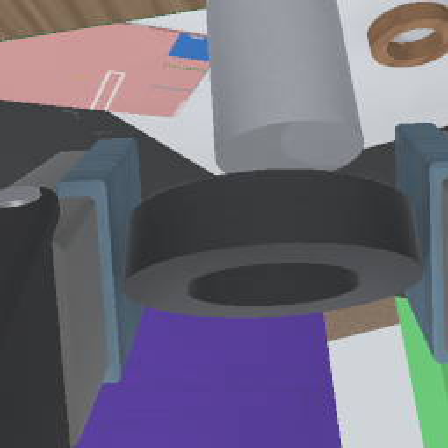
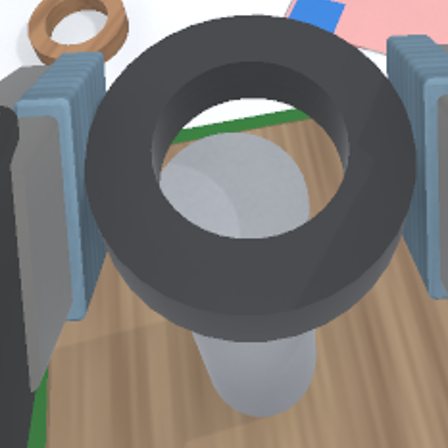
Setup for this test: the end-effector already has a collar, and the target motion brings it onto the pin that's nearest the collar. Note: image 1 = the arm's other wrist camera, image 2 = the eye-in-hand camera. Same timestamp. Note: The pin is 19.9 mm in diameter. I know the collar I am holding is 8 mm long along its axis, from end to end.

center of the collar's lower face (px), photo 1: (270, 222)
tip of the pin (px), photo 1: (290, 153)
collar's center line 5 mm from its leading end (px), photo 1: (272, 263)
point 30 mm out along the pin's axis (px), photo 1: (321, 405)
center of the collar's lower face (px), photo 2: (251, 176)
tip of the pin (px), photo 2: (228, 203)
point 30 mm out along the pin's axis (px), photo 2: (197, 59)
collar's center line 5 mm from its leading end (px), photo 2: (250, 154)
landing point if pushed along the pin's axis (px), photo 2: (257, 214)
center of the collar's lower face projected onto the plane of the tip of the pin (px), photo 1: (263, 151)
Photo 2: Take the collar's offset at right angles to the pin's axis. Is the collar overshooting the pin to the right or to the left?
right
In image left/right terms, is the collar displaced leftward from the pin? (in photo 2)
No
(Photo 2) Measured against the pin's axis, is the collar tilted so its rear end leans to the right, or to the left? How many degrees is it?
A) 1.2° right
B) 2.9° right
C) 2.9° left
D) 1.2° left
B
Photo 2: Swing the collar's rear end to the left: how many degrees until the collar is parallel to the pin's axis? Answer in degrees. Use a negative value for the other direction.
2.9
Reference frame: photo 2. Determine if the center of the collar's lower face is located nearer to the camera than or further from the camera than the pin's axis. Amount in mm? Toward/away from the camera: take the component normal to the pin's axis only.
nearer, 2.2 mm
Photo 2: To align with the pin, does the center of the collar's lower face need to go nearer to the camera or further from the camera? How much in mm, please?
further, 2.2 mm
